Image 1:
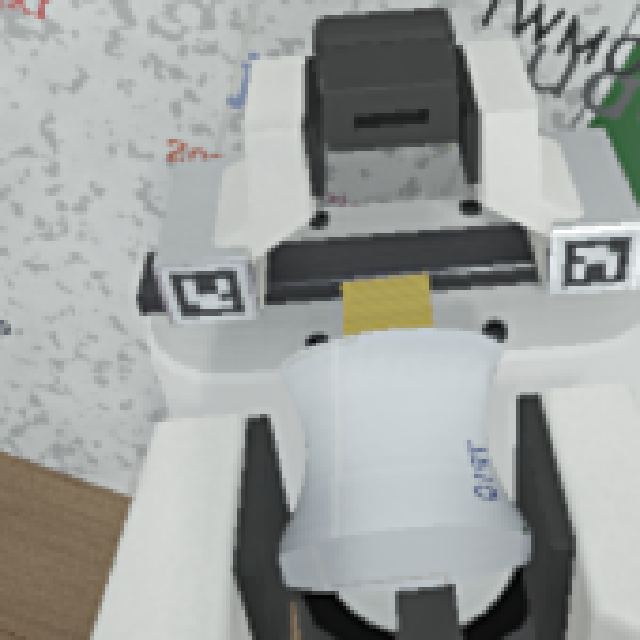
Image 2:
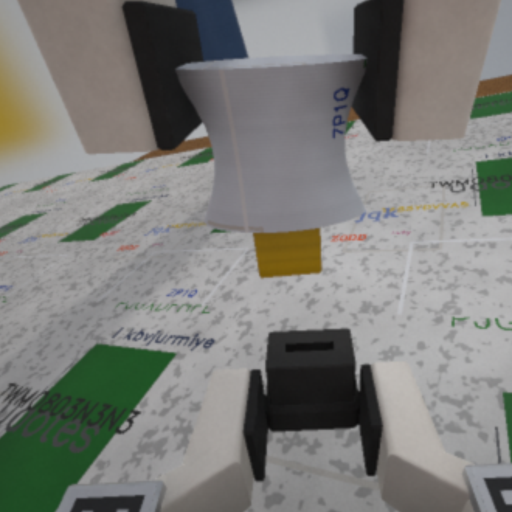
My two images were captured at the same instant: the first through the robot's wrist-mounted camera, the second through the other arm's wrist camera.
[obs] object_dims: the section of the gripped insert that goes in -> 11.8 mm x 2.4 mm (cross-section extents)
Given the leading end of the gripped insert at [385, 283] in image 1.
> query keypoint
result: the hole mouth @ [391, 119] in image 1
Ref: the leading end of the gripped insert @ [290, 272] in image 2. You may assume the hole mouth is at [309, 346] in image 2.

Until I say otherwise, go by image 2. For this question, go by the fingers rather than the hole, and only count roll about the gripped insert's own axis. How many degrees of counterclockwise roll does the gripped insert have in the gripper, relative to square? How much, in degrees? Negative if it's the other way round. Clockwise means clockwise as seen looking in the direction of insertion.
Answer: 3

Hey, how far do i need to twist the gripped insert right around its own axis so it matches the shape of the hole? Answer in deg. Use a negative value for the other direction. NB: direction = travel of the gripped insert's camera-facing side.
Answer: -3

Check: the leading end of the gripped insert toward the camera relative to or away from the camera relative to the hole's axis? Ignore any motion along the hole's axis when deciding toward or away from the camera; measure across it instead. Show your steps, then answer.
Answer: Image 2: tip at [290, 272], hole at [309, 346]
Image 1: tip at [385, 283], hole at [391, 119]
Let g be the gap along the axis, d the offset away from image 2's camera, and s the offset to the right in image 2
s ≈ -3.2 mm
In image 2 it looks 13.8 mm out along the axis: 0.67 g + 0.74 d + 0.02 s = 13.8
In image 1 it looks 22.2 mm out along the axis: 0.57 g - 0.82 d = 22.2
Solving: g = 28.6 mm, d = -7.2 mm
So: toward

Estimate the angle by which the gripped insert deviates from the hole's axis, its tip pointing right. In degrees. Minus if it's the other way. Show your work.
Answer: Tip at [290, 272]
30 mm back along its center line: [276, 111]
If it were straight, that would be at [278, 109]
The difference has a component of 2.1 px left
At about 6.75 px/mm, that's 2.1 / 6.75 = 0.3 mm
Its back end leans asin(0.3 / 30) = 1° that way, so its tip points right
So: 1

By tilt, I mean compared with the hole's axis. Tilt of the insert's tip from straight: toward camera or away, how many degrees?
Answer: Away, 2°

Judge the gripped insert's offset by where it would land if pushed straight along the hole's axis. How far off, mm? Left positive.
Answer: 3.2 mm

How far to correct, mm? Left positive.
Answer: -3.2 mm

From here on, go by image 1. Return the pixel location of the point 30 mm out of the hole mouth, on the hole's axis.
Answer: [405, 250]

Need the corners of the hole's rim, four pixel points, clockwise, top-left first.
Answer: [352, 115], [428, 109], [429, 123], [354, 129]

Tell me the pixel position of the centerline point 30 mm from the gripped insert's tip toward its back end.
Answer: [399, 496]

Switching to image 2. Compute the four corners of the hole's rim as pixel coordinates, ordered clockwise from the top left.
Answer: [285, 343], [333, 341], [334, 349], [285, 352]

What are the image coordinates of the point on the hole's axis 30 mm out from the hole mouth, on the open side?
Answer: [304, 244]

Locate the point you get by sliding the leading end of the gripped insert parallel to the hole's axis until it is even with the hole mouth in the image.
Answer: [298, 371]

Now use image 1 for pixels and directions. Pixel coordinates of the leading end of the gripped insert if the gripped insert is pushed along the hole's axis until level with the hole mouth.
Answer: [376, 156]
